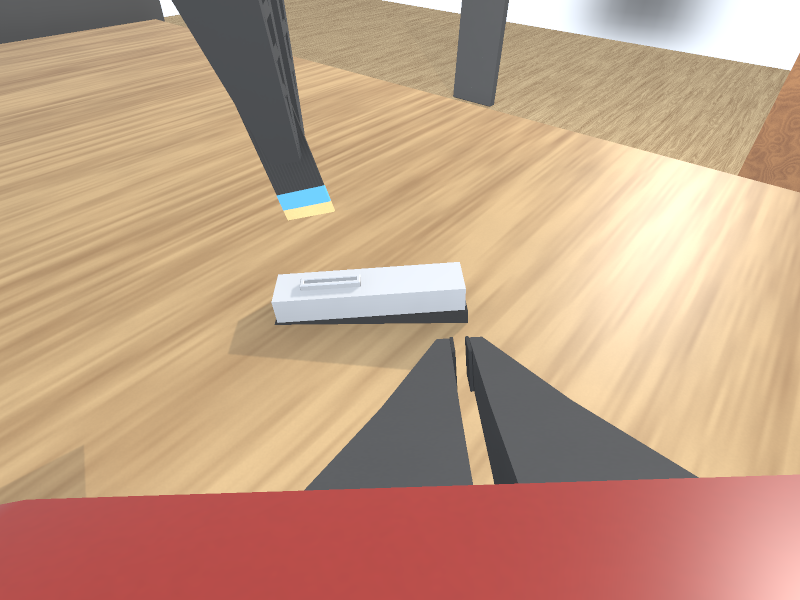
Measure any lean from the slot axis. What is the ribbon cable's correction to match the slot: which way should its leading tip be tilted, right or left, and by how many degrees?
Left, 12 degrees
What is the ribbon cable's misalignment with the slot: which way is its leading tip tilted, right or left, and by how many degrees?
Right, 12 degrees
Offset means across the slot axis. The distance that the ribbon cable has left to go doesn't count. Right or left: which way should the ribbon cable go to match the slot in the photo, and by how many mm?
Right, 2.5 mm
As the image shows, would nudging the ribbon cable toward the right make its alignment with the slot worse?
No
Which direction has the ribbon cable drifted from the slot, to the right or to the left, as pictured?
It has drifted to the left.
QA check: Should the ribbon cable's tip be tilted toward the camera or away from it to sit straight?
The tip should be tilted 12° away from the camera.
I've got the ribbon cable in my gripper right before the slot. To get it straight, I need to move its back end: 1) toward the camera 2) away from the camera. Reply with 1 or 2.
1
